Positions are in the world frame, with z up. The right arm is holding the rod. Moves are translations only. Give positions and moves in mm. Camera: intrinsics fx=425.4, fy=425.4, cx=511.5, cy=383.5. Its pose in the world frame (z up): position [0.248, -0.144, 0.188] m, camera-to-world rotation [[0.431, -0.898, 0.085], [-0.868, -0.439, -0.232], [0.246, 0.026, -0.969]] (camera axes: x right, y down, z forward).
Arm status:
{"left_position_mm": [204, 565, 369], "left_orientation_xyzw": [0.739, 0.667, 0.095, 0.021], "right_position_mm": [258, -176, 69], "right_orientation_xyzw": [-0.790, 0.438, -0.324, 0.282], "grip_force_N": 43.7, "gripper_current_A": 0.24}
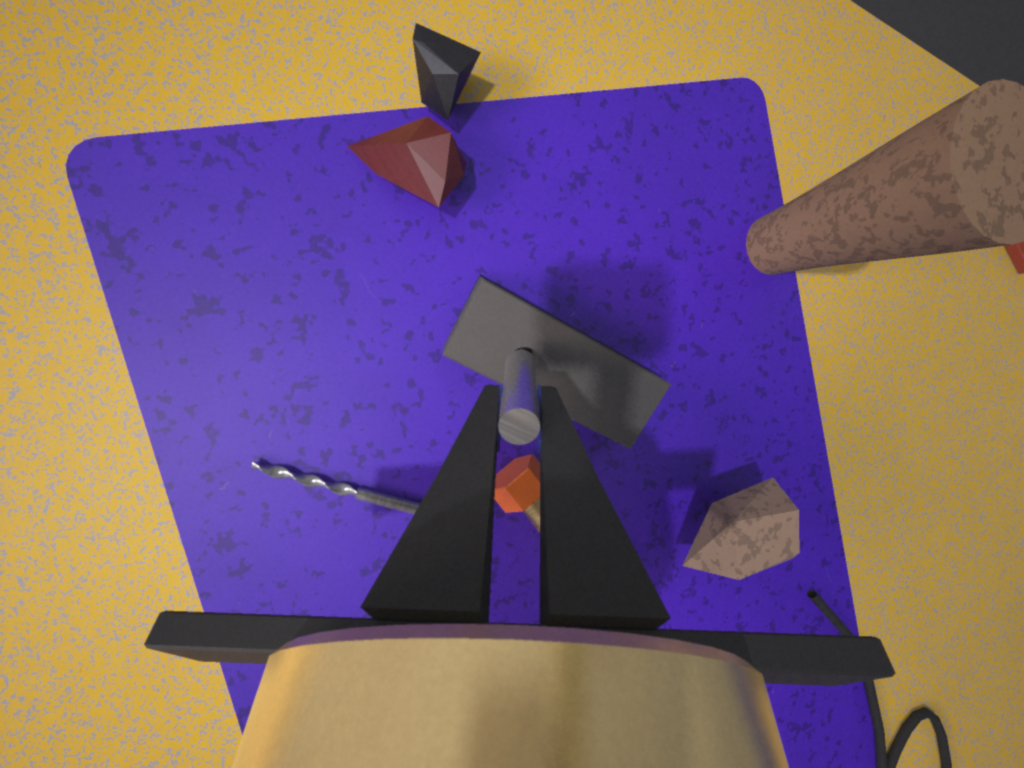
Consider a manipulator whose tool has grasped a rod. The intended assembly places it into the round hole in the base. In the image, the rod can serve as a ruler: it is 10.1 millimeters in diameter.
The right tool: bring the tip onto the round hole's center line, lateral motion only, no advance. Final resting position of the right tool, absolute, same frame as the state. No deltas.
[258, -179, 69]

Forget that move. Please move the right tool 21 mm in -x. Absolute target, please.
[237, -176, 69]
